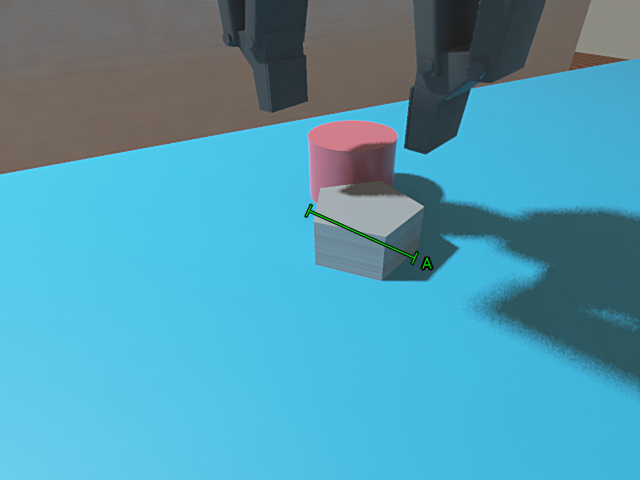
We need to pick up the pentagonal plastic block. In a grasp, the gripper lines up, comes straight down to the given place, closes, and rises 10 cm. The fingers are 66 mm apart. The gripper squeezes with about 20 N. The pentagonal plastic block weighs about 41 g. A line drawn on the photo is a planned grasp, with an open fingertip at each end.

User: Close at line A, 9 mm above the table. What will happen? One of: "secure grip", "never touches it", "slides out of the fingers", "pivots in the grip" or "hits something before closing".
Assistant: secure grip

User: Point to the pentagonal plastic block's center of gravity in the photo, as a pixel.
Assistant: [363, 226]
